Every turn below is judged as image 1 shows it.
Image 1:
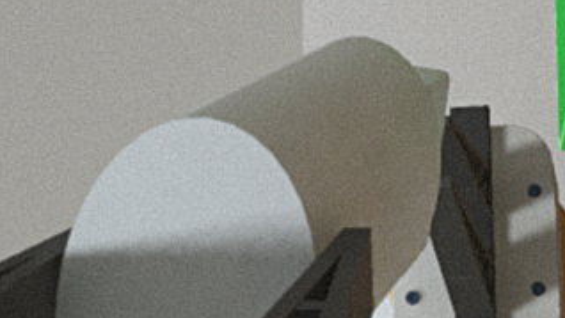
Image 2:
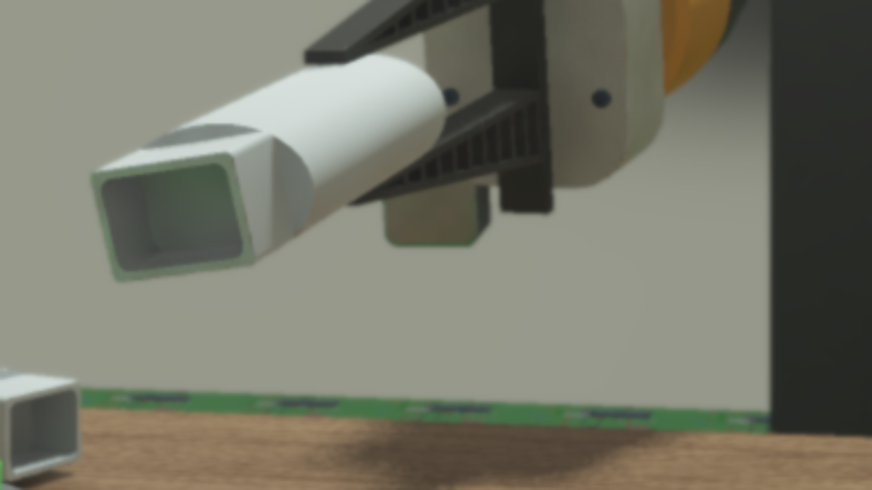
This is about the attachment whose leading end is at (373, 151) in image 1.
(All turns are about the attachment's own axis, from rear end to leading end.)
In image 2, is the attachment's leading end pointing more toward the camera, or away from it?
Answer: Toward
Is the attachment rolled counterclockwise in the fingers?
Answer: No
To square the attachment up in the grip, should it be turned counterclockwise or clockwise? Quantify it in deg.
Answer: 9° counterclockwise
